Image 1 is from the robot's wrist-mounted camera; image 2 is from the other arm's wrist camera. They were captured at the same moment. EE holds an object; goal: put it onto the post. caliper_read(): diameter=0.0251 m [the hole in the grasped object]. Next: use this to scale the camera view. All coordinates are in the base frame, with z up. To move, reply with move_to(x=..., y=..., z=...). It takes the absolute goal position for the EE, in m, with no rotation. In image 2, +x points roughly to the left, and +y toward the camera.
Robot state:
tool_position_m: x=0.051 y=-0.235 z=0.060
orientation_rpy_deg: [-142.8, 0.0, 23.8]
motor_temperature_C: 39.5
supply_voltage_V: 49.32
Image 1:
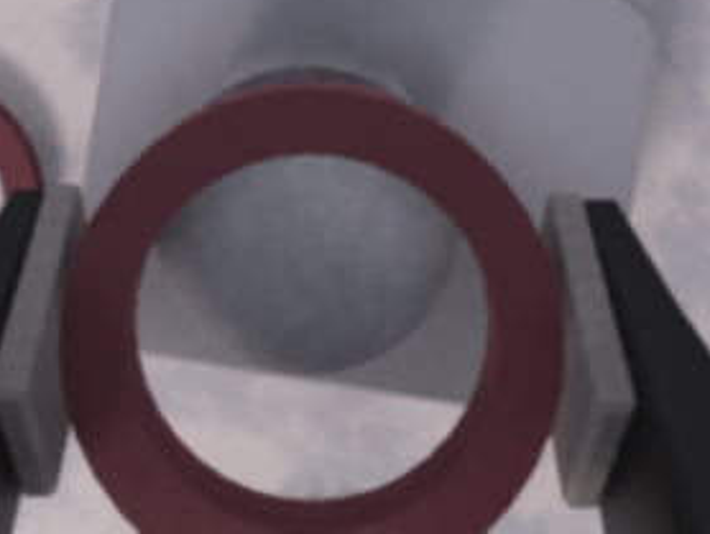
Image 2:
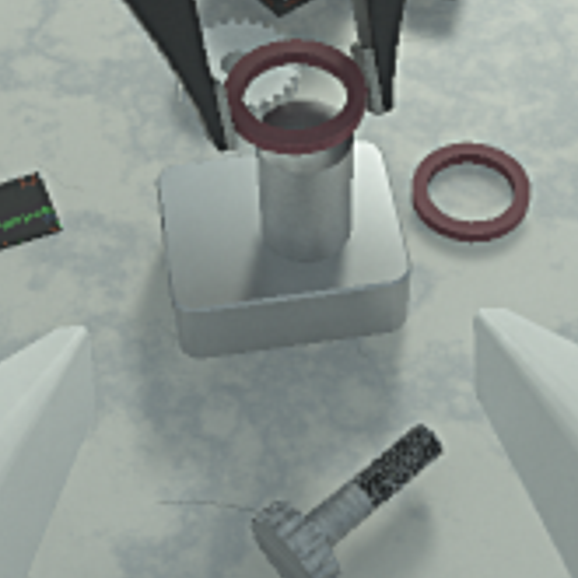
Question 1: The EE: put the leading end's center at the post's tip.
move_to(x=0.048, y=-0.230, z=0.054)
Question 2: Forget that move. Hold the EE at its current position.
move_to(x=0.051, y=-0.235, z=0.060)
